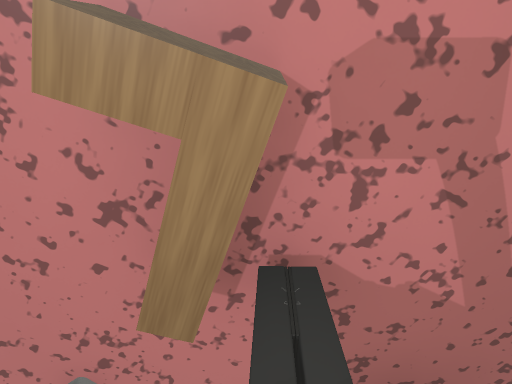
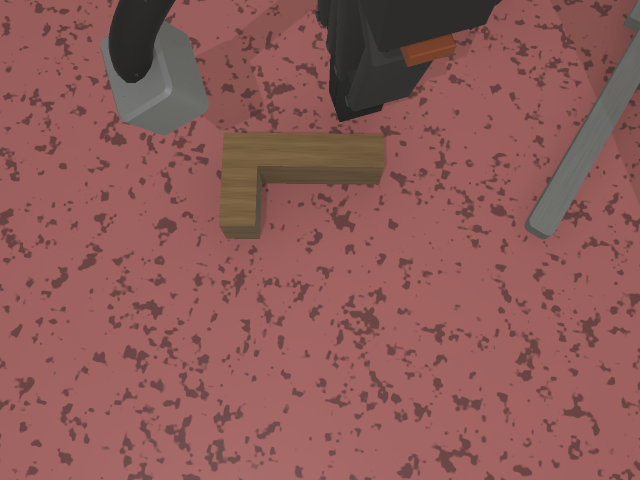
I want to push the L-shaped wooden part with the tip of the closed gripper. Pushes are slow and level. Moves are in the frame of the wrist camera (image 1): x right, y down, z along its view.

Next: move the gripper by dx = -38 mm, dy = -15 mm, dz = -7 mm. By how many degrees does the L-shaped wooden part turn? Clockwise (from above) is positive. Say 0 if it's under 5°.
34

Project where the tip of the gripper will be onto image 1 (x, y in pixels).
[160, 249]
